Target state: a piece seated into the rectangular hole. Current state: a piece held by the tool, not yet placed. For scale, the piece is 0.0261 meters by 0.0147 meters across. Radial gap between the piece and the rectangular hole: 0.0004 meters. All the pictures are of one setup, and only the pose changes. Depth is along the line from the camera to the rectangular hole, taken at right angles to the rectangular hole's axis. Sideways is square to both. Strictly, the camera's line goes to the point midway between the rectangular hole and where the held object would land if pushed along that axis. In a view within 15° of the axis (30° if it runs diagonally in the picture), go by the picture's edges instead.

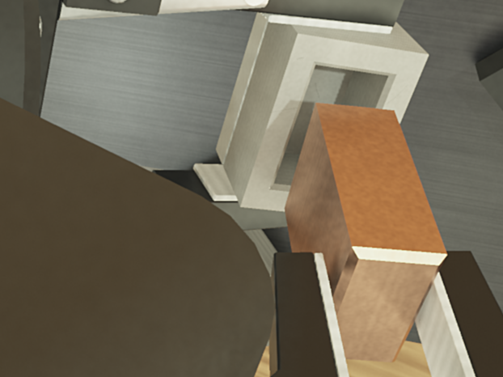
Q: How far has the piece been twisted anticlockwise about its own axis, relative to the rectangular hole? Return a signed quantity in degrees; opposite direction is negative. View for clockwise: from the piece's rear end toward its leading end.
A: 6.8
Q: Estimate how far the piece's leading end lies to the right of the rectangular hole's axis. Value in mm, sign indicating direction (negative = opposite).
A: -1.8
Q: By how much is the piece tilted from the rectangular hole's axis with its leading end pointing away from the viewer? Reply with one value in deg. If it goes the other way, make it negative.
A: -1.6
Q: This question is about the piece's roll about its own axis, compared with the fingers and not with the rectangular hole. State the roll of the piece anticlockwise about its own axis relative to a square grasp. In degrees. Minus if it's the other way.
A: -7.2
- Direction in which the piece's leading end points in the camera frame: [-0.01, -0.66, 0.75]

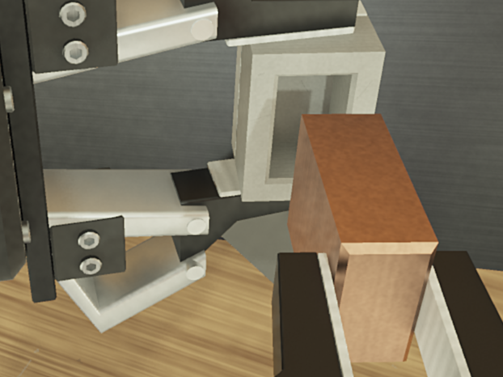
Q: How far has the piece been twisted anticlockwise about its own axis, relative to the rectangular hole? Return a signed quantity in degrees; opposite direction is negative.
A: -1.1
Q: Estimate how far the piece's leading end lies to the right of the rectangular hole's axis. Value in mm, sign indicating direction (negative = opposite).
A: 1.9
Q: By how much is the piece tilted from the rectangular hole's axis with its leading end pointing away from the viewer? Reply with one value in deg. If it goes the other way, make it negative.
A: 1.9
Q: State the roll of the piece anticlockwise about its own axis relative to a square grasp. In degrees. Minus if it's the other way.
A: -1.0
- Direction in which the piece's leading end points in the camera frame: [-0.03, -0.59, 0.80]

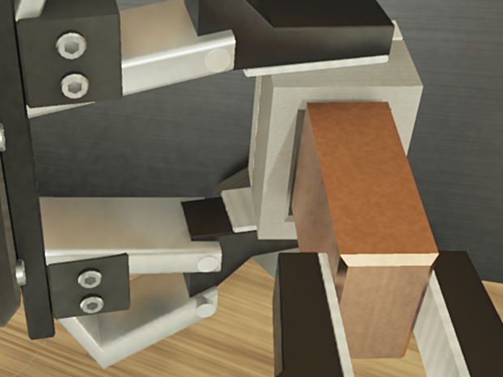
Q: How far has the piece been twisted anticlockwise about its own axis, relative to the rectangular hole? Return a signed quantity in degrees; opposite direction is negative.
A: 0.0
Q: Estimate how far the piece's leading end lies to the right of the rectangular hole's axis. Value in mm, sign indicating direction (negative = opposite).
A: 1.1
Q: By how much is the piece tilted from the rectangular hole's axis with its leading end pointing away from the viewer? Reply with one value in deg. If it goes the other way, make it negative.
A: -2.5
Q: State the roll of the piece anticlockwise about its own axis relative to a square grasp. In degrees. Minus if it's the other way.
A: 0.0
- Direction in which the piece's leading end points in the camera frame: [-0.01, -0.69, 0.72]

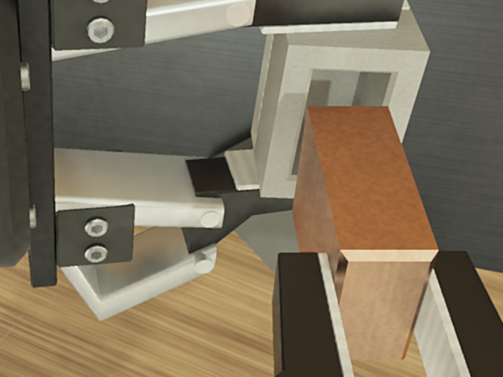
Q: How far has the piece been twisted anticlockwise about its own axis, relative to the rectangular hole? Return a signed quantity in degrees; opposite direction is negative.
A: 3.1
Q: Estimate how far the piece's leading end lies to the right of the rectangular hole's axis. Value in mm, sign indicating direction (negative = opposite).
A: -2.0
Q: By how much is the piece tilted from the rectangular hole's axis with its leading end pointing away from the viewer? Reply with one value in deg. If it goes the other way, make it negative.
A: 0.2
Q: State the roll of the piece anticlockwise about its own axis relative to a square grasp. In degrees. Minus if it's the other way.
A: -0.5
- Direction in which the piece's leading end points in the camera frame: [0.00, -0.65, 0.76]

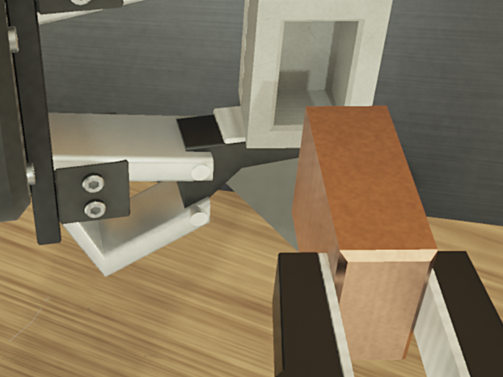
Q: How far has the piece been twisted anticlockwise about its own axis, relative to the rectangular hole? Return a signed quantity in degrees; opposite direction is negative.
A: 0.0
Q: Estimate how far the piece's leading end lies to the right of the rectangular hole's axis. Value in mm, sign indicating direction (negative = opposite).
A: 0.0
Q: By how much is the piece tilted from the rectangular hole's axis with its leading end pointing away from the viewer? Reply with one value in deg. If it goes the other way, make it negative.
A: 0.0
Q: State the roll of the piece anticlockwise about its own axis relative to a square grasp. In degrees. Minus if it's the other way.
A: 0.0
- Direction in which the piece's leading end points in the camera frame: [-0.01, -0.66, 0.75]

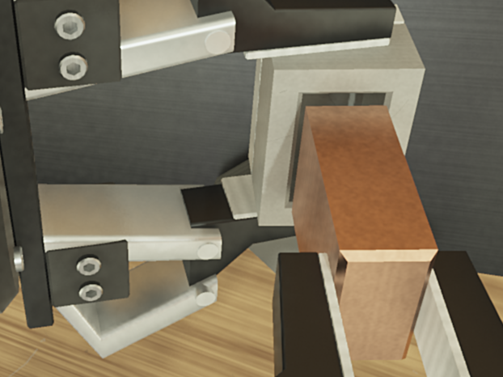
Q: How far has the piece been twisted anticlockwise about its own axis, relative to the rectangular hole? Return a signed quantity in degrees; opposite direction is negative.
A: 0.0
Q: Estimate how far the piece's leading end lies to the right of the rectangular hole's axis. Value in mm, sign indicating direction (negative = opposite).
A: -0.2
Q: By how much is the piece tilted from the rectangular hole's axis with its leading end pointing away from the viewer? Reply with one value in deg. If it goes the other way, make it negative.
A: -0.2
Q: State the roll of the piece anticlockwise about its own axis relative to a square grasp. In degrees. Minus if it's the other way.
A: 0.0
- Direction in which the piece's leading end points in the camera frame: [-0.01, -0.66, 0.75]

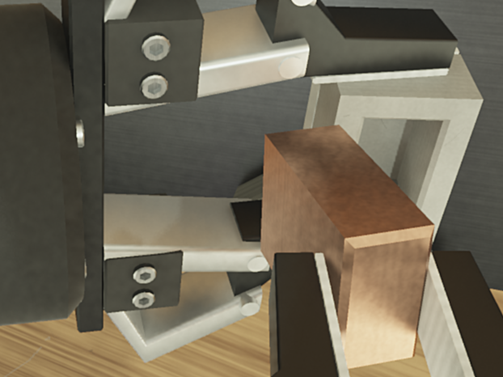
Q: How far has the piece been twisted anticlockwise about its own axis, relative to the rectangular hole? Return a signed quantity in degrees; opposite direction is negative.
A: 2.7
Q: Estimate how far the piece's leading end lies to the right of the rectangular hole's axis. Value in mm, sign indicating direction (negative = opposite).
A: -18.2
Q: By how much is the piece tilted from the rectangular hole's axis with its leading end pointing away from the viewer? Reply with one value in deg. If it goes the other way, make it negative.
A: 7.2
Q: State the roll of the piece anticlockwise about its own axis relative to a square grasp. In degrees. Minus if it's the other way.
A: 1.3
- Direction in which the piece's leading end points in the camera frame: [-0.22, -0.48, 0.85]
